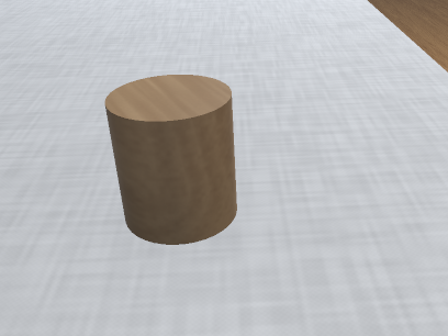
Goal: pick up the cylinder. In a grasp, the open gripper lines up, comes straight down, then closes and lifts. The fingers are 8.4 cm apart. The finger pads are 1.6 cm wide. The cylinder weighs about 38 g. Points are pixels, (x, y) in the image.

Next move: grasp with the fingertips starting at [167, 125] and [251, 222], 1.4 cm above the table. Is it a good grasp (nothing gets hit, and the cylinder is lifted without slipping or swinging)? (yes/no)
yes
